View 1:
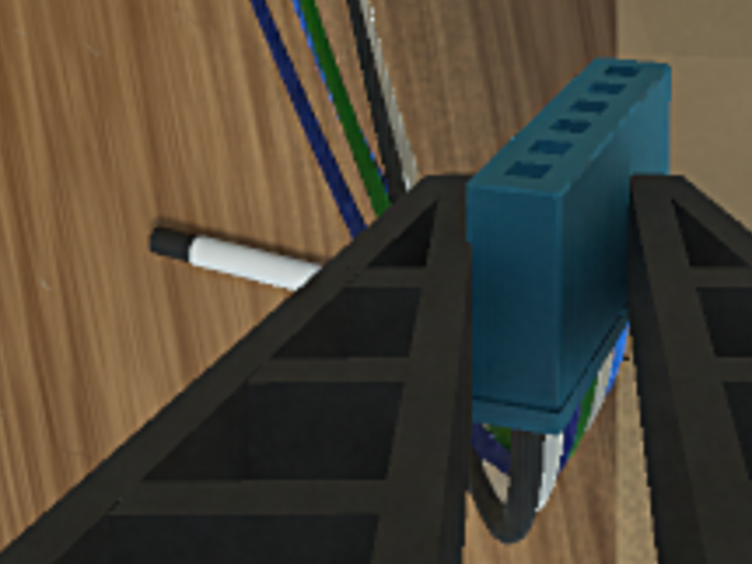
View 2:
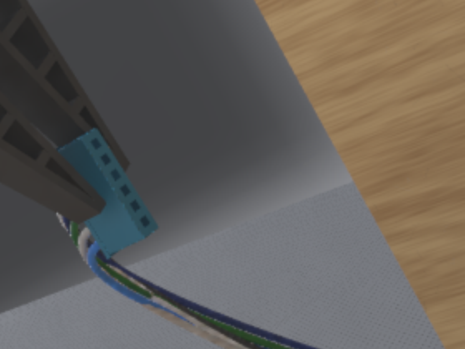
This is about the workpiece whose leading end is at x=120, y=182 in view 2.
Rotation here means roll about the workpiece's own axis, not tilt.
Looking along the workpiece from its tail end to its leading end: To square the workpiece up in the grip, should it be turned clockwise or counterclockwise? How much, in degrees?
clockwise, 18°
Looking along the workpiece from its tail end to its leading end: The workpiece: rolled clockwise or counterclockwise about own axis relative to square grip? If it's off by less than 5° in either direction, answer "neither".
counterclockwise
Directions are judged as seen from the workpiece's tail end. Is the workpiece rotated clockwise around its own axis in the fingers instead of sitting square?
no
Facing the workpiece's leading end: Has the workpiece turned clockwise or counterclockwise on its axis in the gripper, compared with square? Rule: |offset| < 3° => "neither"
clockwise
